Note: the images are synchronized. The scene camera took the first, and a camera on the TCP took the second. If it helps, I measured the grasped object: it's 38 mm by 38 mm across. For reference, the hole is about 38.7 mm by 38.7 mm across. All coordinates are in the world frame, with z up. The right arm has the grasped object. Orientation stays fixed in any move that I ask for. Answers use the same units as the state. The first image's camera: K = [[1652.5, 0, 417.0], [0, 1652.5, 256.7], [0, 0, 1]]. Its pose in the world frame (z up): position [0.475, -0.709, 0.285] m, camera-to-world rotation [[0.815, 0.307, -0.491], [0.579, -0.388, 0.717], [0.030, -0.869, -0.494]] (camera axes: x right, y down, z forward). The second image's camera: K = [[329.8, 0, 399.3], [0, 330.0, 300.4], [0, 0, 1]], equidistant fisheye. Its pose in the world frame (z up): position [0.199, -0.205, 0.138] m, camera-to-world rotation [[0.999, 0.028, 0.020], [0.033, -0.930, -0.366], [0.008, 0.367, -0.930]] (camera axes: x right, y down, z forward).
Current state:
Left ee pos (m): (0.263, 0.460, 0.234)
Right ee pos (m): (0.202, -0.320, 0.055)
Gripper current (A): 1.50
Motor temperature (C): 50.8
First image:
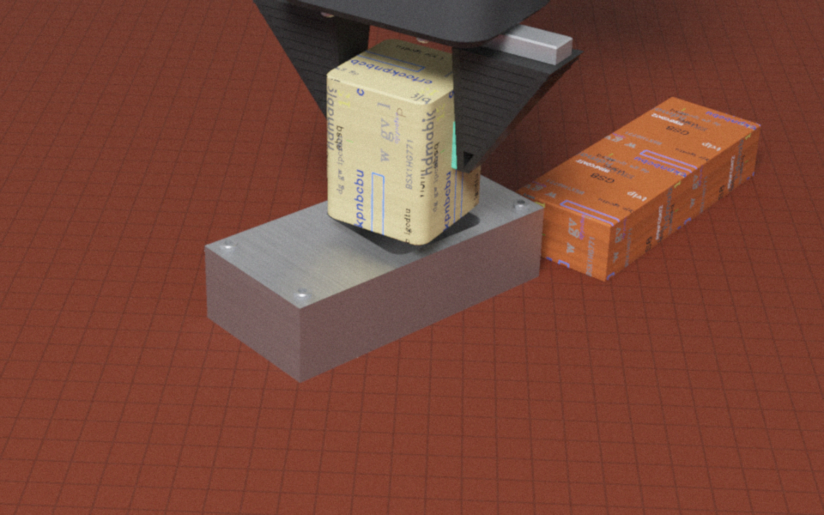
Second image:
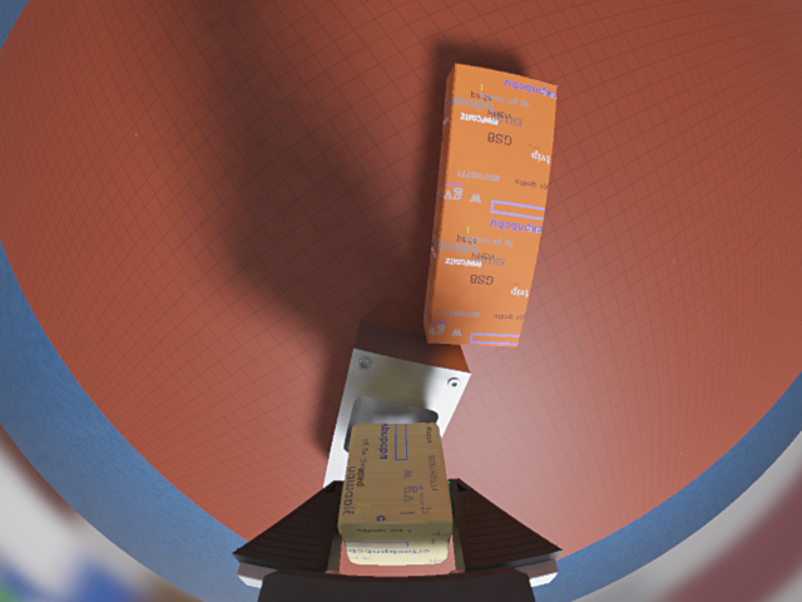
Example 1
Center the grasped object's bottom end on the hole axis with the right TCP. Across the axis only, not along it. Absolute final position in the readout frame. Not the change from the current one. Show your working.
Now at (0.202, -0.320, 0.055)
Move by (-0.004, 0.005, 0.000)
x: 0.202 - 0.004 = 0.198
y: -0.320 + 0.005 = -0.315
z: 0.055 + 0.000 = 0.055
Answer: (0.198, -0.315, 0.055)
